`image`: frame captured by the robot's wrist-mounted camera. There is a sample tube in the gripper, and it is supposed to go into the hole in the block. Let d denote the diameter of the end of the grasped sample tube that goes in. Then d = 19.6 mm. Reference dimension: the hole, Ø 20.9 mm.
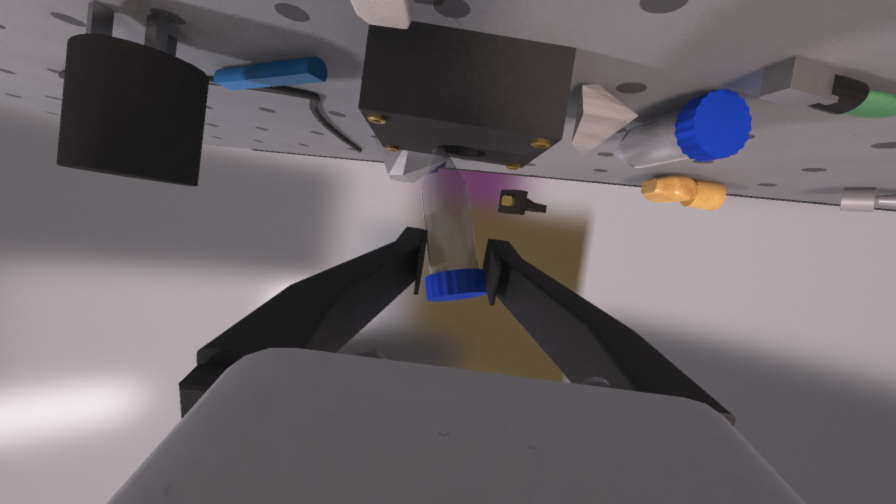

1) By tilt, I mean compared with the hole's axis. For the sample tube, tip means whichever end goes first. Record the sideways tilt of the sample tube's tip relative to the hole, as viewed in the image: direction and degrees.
Left, 14°
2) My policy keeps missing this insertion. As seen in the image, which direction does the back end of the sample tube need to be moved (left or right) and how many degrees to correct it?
Left, 14 degrees
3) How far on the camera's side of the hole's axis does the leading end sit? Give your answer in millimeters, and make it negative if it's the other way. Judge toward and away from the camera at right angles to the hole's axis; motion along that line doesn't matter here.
0.2
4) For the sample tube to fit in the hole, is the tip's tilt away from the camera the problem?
Yes
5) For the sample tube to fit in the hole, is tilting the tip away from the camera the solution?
No
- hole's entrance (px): (461, 151)
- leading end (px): (438, 150)
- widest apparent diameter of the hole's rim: 48 px
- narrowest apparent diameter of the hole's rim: 10 px
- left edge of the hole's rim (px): (437, 147)
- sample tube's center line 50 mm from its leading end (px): (453, 262)
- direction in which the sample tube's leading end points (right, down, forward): [-0.12, -0.97, 0.21]
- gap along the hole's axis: 1.0 mm
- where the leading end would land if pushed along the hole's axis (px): (439, 147)
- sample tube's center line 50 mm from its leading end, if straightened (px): (422, 264)
